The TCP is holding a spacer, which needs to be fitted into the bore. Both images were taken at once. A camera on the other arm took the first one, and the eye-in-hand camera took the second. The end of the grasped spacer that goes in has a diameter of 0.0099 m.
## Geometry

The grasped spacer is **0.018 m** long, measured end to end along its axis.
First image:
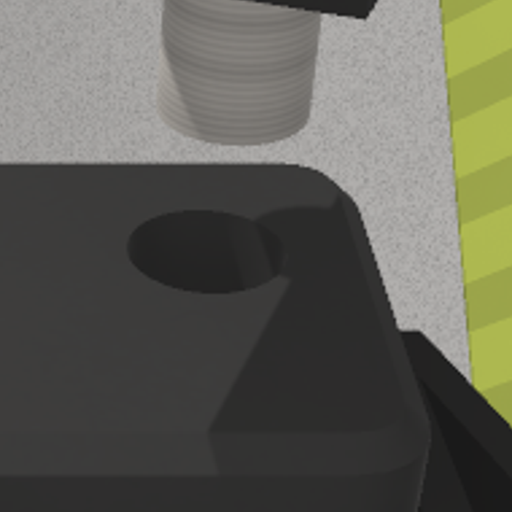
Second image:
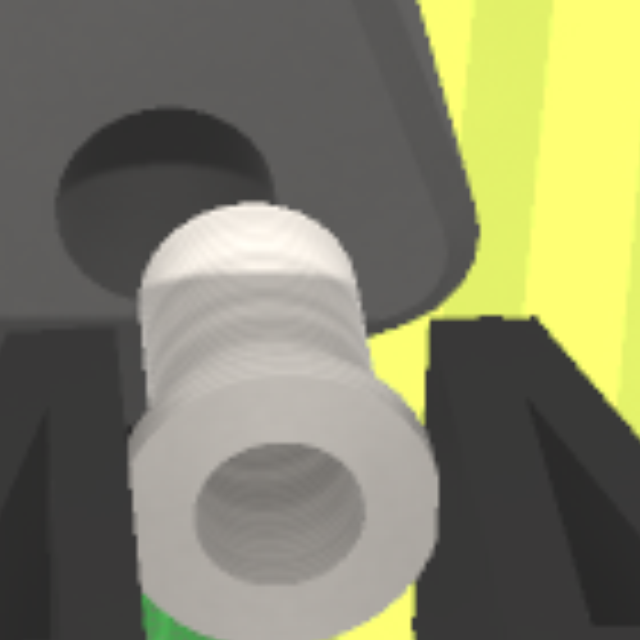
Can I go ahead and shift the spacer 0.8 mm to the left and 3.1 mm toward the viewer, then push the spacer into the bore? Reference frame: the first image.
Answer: Yes. It's already straight, so go ahead.
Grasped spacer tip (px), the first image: [232, 108]
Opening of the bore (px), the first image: [206, 250]
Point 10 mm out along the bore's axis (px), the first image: [219, 114]
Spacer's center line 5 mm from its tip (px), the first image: [239, 37]
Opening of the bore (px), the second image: [165, 207]
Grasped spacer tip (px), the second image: [247, 300]
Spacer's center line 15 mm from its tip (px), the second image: [274, 478]
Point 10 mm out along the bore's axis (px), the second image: [178, 312]
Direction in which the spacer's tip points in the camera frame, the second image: [-0.02, -0.55, 0.83]
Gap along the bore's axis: 8.9 mm
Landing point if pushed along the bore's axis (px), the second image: [233, 207]
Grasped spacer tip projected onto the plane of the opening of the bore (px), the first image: [220, 227]
